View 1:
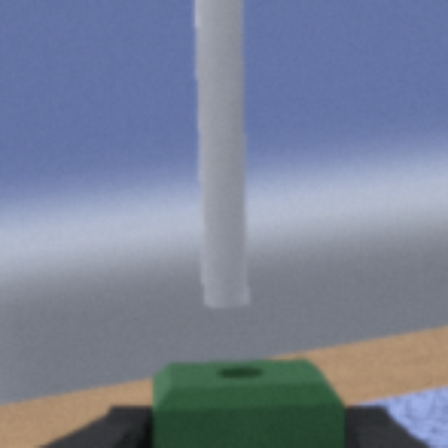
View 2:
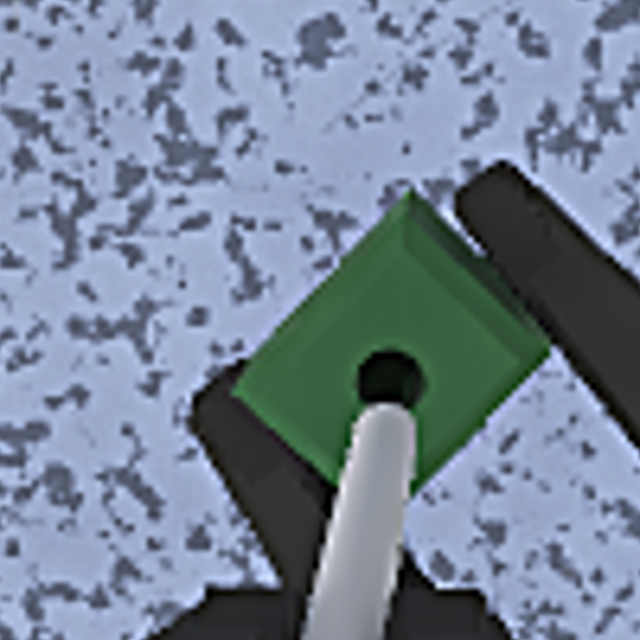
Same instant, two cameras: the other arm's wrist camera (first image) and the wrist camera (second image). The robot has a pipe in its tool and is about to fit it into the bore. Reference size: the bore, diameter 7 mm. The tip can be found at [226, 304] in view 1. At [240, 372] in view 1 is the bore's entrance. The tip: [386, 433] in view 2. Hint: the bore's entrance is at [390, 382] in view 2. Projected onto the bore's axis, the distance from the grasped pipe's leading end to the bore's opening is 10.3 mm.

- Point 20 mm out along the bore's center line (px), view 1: [237, 231]
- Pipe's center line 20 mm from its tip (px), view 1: [222, 156]
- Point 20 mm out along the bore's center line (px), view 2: [380, 431]
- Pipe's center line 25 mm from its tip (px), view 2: [371, 505]
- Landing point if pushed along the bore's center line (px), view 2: [391, 408]
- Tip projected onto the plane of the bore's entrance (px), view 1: [227, 376]

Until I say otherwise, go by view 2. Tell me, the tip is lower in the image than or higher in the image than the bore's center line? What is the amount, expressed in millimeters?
2.7 mm lower

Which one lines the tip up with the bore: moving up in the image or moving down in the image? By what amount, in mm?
2.7 mm up
